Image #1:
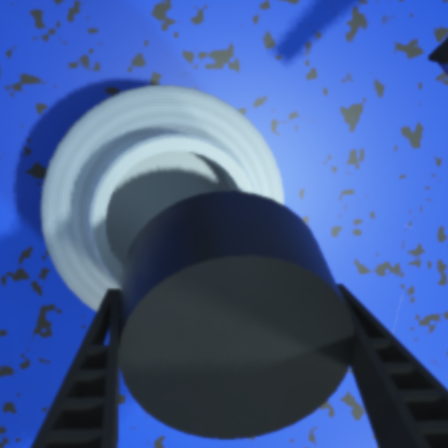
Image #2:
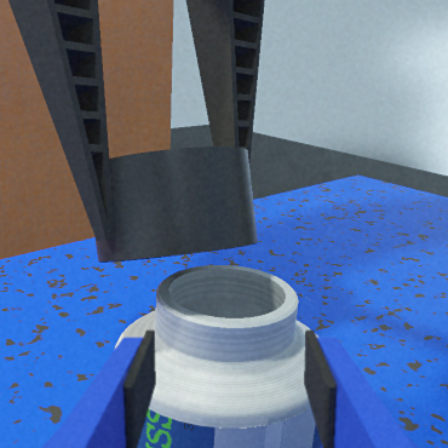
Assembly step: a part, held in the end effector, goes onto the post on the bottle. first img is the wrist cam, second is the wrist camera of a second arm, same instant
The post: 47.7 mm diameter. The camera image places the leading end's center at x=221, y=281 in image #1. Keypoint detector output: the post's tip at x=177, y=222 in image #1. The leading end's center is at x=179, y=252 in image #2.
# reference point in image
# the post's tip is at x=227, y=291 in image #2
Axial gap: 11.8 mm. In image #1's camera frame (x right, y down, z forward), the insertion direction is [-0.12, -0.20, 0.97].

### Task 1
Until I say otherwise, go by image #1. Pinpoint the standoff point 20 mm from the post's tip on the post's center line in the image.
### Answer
x=189, y=234
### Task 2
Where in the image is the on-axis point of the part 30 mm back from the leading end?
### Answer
x=236, y=355
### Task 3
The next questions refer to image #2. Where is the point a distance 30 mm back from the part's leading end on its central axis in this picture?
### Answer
x=167, y=161
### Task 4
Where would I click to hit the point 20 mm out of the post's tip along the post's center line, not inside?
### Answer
x=231, y=234
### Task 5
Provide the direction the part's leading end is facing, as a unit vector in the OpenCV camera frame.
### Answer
[0.12, 0.99, 0.07]
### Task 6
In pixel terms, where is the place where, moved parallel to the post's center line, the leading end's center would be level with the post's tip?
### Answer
x=178, y=284
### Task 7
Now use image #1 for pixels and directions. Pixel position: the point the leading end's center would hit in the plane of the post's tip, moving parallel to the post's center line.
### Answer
x=212, y=271
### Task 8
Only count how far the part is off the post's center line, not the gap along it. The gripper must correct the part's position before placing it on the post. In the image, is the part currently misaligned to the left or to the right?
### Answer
To the right
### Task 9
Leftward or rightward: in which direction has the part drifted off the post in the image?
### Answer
Rightward
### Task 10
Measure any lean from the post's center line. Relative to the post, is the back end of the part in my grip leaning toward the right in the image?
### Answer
No
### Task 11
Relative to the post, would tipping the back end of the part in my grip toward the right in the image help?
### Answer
Yes
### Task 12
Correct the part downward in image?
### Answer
No
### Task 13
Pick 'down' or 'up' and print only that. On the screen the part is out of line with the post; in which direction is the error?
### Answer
down
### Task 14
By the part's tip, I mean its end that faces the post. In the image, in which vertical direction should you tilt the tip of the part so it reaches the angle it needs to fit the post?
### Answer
Down
